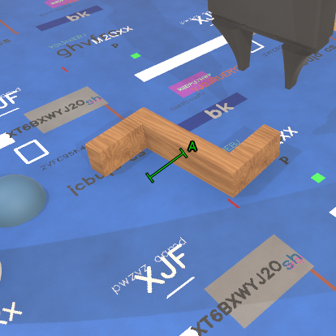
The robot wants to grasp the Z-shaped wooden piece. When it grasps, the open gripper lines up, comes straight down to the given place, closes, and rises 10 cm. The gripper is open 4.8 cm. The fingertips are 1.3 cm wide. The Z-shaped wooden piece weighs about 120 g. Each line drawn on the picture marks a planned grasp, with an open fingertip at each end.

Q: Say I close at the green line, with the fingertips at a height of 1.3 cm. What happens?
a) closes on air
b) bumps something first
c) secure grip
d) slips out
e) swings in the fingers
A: b
